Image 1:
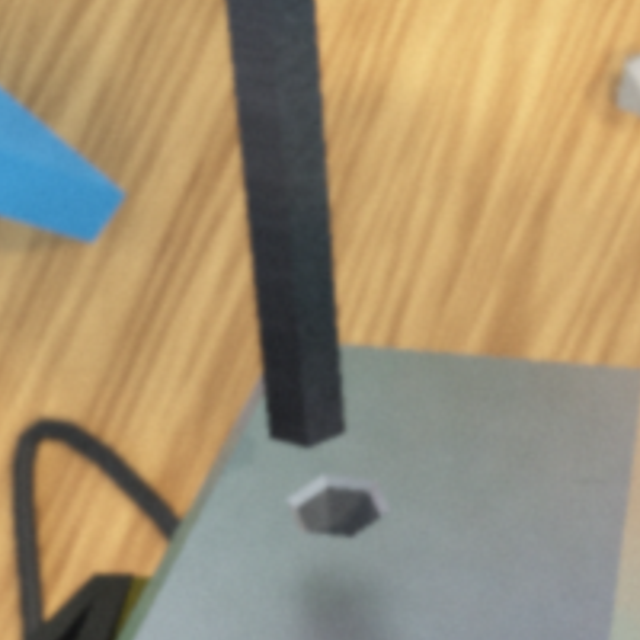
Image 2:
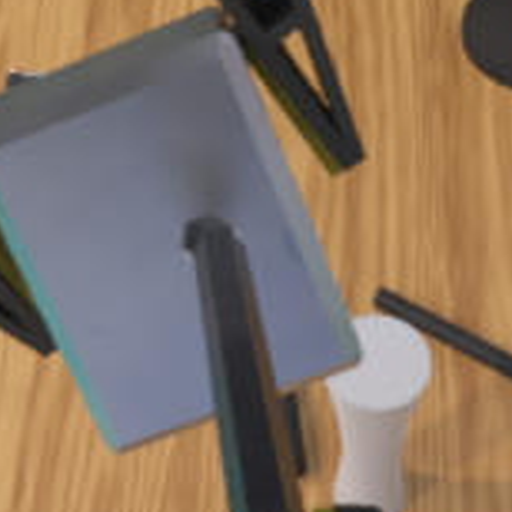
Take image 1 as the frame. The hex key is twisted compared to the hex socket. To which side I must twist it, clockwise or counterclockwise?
Counterclockwise

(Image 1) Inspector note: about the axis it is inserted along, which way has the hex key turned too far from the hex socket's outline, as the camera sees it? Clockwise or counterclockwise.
clockwise

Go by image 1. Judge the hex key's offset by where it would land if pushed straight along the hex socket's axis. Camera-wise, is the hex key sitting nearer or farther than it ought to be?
nearer

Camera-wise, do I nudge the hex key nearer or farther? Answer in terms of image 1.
farther

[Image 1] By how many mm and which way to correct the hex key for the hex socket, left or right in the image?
1.7 mm right

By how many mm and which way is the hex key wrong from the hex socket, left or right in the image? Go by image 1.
1.7 mm left

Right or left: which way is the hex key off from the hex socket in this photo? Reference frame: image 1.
It's off to the left.
